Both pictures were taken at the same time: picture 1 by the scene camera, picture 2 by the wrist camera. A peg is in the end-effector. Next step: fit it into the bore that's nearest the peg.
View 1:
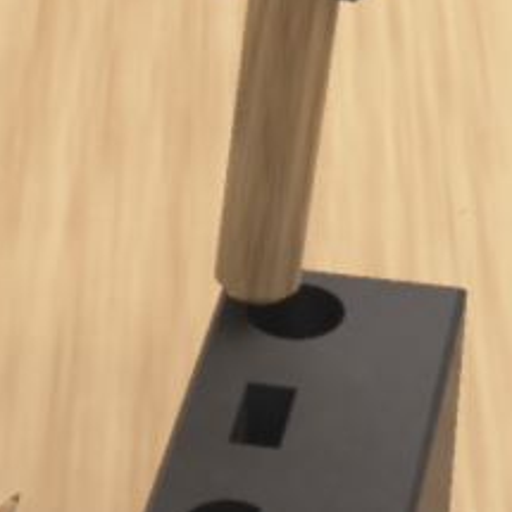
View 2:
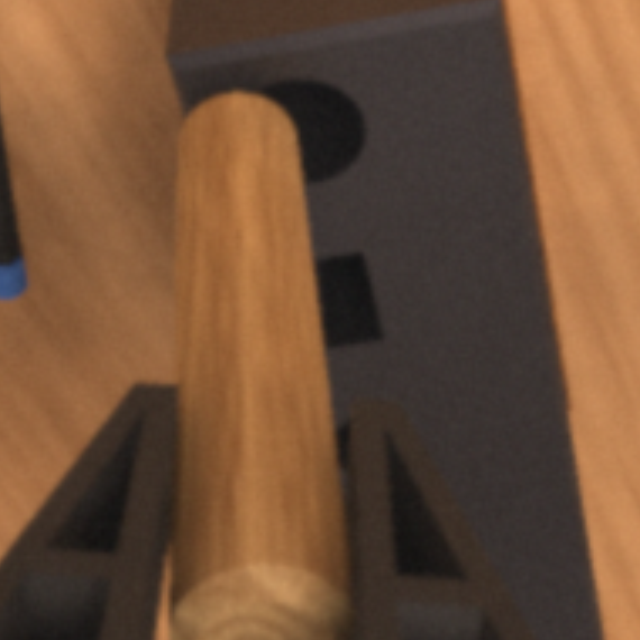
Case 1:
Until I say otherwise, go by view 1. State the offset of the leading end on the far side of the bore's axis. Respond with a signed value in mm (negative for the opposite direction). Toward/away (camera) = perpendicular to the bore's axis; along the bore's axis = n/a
4.1
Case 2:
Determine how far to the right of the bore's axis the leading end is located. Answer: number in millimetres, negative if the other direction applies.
-7.6
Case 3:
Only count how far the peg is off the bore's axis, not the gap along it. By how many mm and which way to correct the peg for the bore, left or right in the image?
7.6 mm right
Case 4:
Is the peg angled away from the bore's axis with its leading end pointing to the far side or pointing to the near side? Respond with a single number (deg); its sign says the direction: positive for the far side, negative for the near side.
-6
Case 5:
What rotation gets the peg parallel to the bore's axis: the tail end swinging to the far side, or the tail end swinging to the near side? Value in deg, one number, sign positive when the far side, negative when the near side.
-6
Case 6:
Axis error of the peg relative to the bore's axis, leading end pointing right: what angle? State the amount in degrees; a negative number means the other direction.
-6
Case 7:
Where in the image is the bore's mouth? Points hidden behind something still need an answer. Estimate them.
(295,311)
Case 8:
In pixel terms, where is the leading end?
(255,287)
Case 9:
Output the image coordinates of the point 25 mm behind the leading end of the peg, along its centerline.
(271,166)
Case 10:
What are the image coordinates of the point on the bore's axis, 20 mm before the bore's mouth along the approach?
(298,220)
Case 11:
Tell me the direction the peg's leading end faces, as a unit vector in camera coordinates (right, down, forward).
[-0.08, 0.81, 0.58]
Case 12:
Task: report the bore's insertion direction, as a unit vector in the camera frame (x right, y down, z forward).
[0.03, 0.75, 0.66]
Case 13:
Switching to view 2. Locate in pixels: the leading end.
(237,137)
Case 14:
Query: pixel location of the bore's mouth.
(299,133)
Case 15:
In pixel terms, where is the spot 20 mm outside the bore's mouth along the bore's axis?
(301,231)
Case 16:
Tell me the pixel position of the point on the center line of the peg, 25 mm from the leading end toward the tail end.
(242,242)
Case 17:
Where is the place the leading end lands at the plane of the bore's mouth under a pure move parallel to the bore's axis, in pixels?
(237,127)
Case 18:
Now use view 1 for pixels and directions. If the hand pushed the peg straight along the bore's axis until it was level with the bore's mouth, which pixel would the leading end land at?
(255,297)
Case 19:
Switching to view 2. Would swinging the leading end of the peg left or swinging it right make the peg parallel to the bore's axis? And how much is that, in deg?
3° right
